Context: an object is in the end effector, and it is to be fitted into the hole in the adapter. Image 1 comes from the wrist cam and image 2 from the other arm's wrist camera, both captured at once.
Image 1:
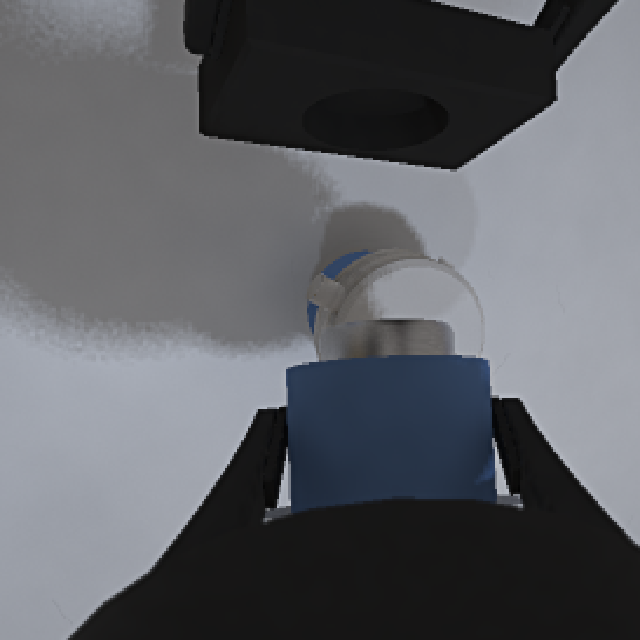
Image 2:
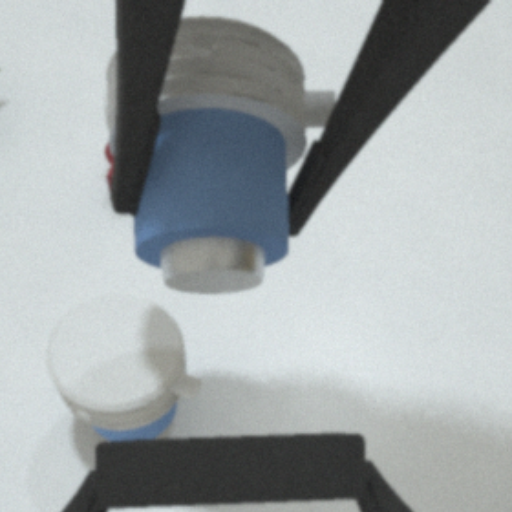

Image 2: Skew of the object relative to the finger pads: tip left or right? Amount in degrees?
0 deg

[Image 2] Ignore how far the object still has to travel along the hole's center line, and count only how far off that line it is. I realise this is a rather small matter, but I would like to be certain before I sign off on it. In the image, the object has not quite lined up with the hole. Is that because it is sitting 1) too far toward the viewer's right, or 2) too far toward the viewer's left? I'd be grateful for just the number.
2

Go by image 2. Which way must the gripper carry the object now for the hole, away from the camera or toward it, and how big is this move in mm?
Toward the camera, 5.5 mm.

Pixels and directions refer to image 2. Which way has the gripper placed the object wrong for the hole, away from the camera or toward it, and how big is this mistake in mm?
Away from the camera, 5.5 mm.

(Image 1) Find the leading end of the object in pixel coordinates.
(386, 329)

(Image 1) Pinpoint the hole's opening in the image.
(376, 122)

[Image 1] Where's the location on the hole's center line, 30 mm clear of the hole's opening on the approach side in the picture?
(382, 260)

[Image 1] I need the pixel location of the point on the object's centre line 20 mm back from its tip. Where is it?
(390, 422)

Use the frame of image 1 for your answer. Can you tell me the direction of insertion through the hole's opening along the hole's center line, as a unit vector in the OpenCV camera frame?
[-0.05, -0.99, 0.09]

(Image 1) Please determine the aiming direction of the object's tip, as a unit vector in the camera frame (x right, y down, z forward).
[-0.05, -0.99, 0.09]

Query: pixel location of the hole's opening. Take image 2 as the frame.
(229, 436)

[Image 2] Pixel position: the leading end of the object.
(213, 283)

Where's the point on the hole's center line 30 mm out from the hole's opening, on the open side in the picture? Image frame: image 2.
(225, 327)

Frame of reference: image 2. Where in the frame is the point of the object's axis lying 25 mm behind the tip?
(210, 194)

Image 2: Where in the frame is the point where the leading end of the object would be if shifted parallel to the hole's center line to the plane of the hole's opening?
(219, 436)

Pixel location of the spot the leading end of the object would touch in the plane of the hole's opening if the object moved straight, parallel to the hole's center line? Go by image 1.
(378, 134)
